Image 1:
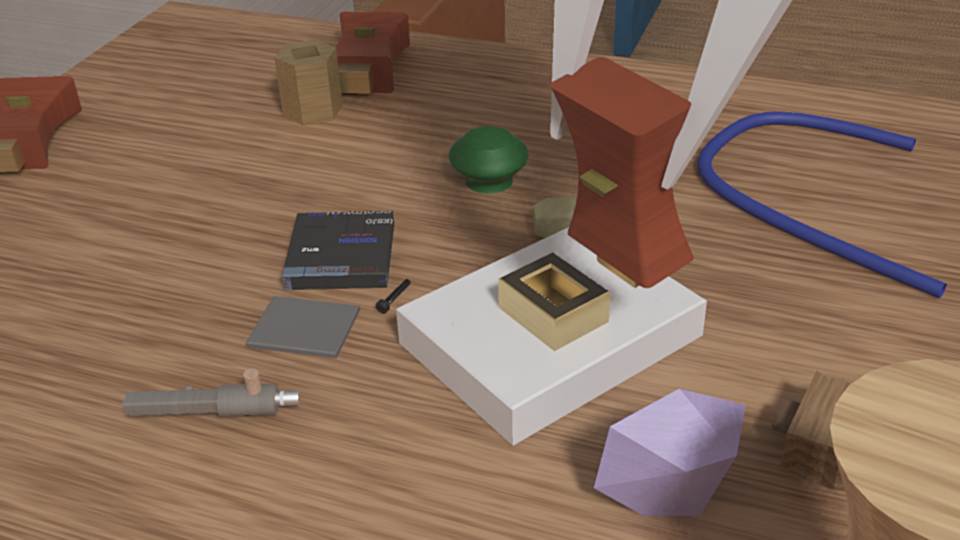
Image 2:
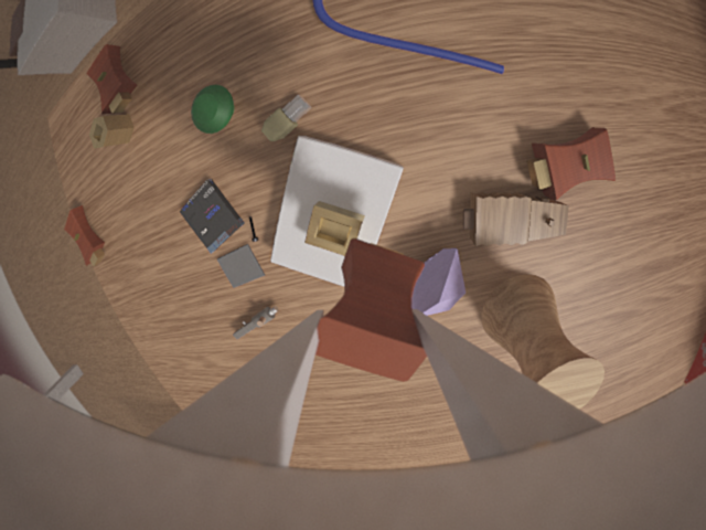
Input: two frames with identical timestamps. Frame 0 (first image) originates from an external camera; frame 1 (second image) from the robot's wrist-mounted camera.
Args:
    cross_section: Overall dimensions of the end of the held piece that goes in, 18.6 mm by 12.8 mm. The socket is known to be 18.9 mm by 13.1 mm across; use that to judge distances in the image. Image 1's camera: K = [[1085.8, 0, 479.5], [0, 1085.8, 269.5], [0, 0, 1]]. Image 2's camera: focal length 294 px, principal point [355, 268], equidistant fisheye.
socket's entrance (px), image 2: [332, 232]

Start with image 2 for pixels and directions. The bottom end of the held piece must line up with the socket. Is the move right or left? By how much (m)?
left, 0.0326 m

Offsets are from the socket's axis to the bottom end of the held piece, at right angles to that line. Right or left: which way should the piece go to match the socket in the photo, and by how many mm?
Left, 32.6 mm
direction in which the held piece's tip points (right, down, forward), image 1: [0.14, 0.74, 0.66]

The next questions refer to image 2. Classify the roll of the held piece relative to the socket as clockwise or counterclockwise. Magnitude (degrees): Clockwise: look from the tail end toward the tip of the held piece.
clockwise, 1°

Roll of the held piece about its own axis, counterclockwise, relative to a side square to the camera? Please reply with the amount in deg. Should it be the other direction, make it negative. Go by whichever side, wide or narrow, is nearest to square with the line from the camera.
-12
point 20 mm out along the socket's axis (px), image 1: [554, 238]
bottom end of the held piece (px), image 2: [383, 257]
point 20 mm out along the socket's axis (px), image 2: [325, 243]
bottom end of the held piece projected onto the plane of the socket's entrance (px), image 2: [385, 242]
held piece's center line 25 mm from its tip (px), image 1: [626, 207]

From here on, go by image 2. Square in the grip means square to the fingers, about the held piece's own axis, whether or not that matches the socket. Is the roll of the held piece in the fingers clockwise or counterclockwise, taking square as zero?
clockwise
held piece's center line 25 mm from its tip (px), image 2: [379, 284]
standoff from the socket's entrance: 0.0242 m
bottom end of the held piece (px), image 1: [630, 266]
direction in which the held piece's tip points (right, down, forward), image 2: [0.16, -0.54, 0.83]
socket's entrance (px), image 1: [553, 284]
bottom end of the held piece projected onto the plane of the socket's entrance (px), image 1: [626, 323]

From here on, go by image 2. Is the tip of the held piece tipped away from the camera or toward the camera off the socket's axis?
toward

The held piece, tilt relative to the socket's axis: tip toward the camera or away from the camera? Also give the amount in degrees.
toward, 8°

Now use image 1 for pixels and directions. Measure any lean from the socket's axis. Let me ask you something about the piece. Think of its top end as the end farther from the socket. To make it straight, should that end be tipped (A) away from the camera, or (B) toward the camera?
A

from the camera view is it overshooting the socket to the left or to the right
to the right
